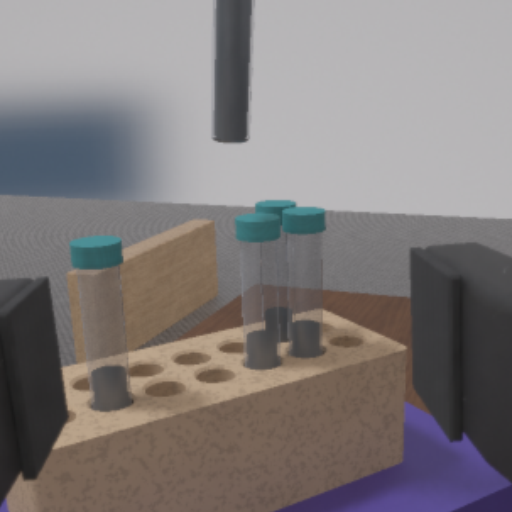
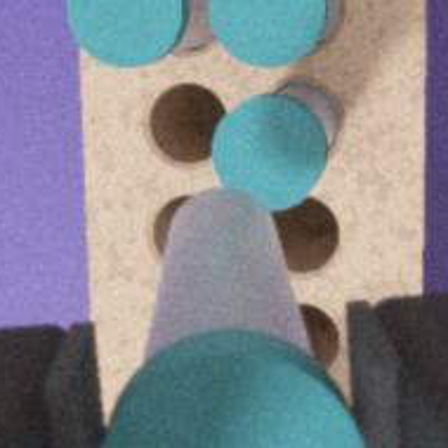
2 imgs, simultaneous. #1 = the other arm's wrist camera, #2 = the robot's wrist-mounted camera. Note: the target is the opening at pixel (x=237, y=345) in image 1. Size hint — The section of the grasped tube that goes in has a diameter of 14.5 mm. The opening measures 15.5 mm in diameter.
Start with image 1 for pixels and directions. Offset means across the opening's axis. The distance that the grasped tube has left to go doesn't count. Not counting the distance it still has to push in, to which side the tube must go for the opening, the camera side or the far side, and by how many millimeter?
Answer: To the far side, 20.0 mm.
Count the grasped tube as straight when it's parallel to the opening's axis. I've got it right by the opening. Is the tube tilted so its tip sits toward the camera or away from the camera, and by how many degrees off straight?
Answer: Tip away from the camera, 6.6°
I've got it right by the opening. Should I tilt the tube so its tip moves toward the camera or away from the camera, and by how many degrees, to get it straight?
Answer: Tip toward the camera, 6.6°
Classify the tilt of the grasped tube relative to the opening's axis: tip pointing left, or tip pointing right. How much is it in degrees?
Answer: left, 4.0°
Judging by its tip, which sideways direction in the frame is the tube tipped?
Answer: Left
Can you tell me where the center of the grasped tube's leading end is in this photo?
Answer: [230, 139]
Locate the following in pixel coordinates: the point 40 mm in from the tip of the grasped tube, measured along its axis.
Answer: [233, 24]
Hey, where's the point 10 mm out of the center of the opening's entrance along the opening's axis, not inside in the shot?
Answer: [236, 324]
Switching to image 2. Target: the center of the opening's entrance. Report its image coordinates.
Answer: [188, 123]
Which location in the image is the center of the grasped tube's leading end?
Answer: [222, 240]
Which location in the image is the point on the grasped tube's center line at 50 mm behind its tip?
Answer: [225, 312]
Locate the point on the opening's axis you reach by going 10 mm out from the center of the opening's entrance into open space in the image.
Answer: [179, 127]
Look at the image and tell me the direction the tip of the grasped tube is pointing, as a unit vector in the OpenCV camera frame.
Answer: [-0.06, -0.24, 0.97]
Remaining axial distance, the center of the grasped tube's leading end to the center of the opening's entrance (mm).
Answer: 89.4 mm
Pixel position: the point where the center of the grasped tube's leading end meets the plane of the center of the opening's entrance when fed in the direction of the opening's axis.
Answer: [282, 169]
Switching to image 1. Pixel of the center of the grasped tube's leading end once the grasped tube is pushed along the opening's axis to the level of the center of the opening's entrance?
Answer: [240, 363]
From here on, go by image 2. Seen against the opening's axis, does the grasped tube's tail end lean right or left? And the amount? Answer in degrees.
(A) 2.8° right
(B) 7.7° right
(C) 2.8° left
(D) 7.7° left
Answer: B
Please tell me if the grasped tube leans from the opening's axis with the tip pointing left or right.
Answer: left
